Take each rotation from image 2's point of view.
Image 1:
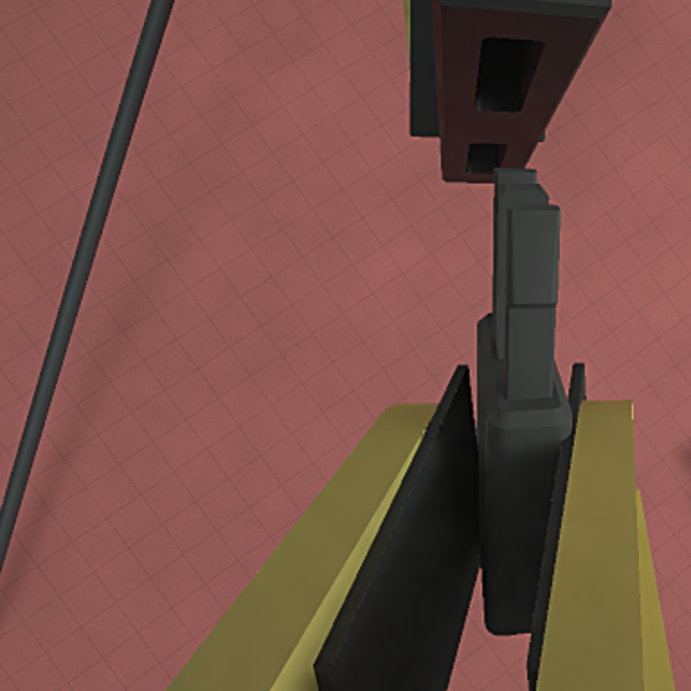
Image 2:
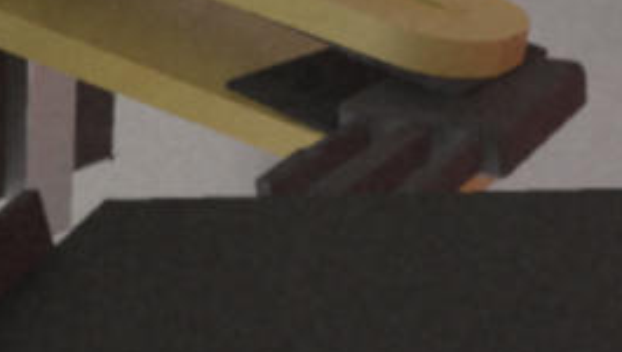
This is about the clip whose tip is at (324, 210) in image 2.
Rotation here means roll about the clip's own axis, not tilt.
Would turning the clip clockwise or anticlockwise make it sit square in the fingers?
Clockwise
